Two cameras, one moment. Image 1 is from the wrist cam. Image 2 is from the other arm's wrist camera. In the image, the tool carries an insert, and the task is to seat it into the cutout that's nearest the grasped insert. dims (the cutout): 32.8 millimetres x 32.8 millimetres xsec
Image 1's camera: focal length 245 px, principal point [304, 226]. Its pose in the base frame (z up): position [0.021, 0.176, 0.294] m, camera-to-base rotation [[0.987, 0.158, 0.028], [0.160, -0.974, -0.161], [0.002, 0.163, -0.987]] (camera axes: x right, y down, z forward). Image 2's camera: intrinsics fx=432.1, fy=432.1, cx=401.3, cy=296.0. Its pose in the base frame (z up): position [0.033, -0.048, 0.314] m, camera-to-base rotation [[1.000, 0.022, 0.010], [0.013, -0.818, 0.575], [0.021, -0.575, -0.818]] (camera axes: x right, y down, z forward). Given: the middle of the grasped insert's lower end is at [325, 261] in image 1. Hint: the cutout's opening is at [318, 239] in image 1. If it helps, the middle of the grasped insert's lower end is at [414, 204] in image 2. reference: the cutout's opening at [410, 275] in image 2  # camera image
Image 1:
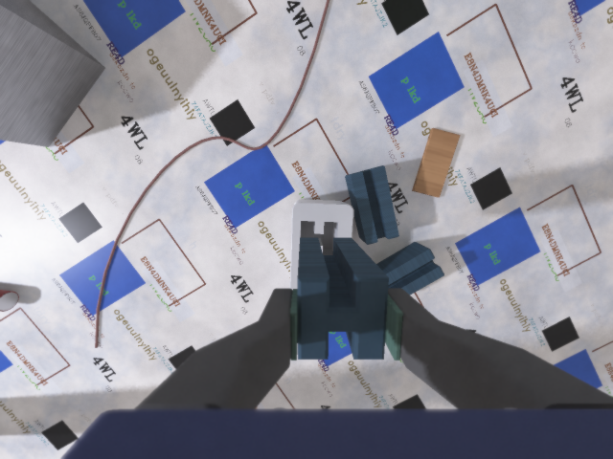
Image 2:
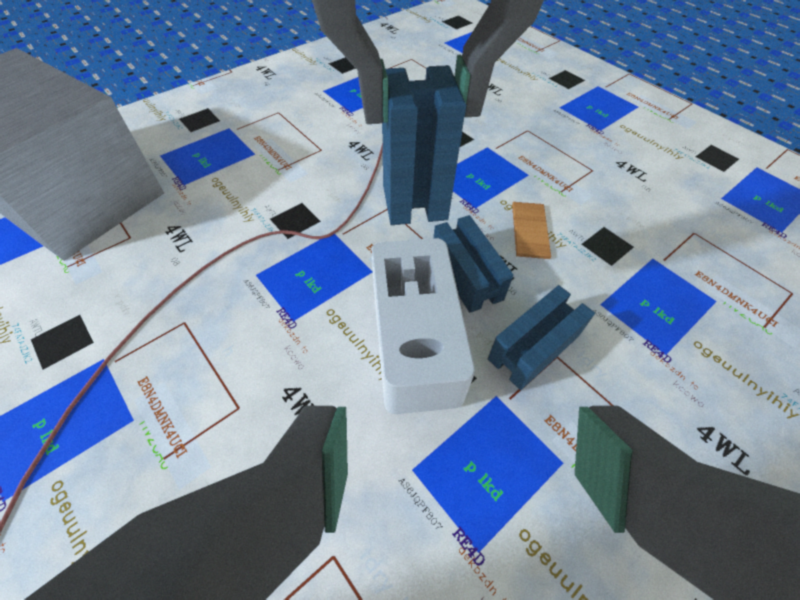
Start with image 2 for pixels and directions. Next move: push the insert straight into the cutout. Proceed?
No. Roll the insert 2.1° clockwise, as seen from its back end. Then push it straight in.

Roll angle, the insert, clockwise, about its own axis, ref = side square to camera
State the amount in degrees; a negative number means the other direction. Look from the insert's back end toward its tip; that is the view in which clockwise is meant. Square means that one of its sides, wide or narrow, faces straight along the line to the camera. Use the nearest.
-12.0
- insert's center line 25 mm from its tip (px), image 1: [329, 276]
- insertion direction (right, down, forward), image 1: [0.00, -0.16, 0.99]
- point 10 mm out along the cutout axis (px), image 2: [410, 266]
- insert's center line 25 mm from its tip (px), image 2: [417, 167]
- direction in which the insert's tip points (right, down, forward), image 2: [-0.02, 0.57, 0.82]
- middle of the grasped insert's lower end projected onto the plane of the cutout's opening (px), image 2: [410, 275]
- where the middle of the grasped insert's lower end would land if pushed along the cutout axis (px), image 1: [318, 239]
